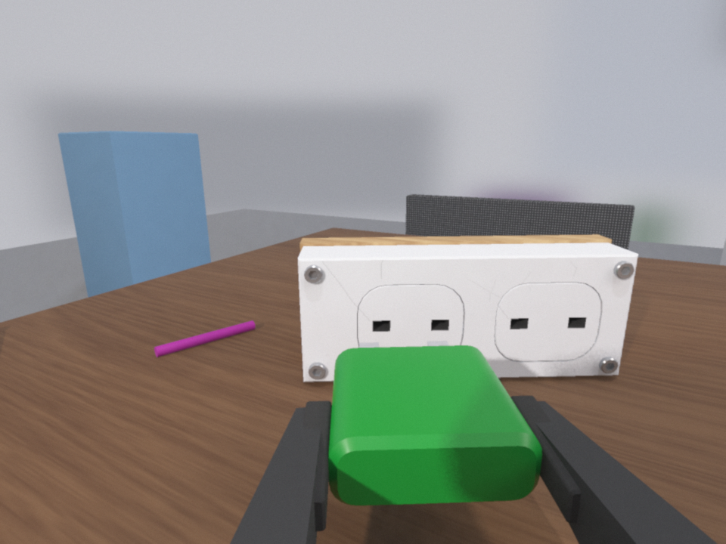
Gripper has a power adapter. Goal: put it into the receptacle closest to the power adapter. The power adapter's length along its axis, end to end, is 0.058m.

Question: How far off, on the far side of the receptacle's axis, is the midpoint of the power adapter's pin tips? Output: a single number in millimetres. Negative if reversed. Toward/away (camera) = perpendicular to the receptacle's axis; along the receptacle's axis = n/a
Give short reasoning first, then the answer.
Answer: Tip at (402, 346), receptacle at (410, 325)
Gap along the axis ≈ 22.2 mm
Pushed straight in, it lands at (395, 320)
Its miss has a component of 8.7 px toward the camera
Scale that way ≈ 2.48 px/mm
Offset = 8.7 / 2.48 = 3.5 mm
=> -3.5

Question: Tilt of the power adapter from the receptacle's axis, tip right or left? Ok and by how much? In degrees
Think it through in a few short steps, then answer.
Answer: Tip at (402, 346)
50 mm back along its center line: (429, 448)
If it were straight, that would be at (429, 447)
The difference has a component of 0.1 px left
At about 4.65 px/mm, that's 0.1 / 4.65 = 0.0 mm
Its tail end leans asin(0.0 / 50) = 0° that way
=> 0°

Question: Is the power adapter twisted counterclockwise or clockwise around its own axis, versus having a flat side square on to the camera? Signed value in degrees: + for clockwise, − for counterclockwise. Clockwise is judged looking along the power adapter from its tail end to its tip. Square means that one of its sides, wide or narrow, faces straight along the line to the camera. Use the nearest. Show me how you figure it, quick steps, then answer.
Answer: Across its tip, its midline runs from (359, 347) to (446, 345)
Square to the camera, that would run from (360, 357) to (445, 335)
So it's rolled about 14° clockwise
=> 14
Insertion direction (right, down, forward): [-0.03, -0.27, 0.96]
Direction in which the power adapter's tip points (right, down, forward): [-0.03, -0.27, 0.96]
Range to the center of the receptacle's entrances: 16.7 cm
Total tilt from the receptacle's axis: 0°
